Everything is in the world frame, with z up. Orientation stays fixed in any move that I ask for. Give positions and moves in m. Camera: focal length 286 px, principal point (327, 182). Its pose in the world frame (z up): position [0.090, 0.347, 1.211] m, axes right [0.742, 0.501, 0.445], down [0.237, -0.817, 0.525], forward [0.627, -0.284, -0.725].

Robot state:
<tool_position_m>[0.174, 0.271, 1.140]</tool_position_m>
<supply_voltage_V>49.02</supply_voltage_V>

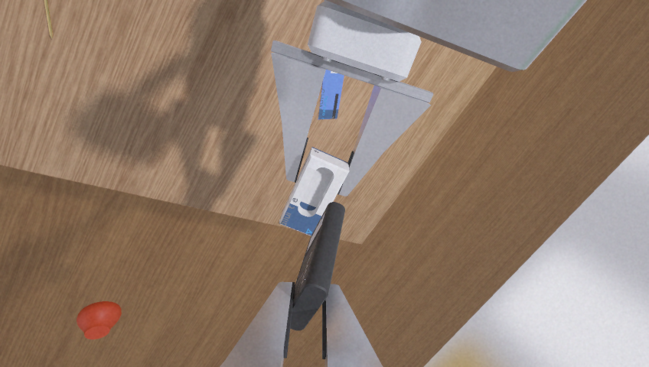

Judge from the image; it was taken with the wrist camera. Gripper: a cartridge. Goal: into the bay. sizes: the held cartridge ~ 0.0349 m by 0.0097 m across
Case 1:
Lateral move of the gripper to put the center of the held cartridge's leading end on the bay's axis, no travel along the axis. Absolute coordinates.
[0.167, 0.270, 1.136]

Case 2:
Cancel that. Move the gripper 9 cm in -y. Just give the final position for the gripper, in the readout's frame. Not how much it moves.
[0.174, 0.181, 1.140]

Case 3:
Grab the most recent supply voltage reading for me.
49.02 V
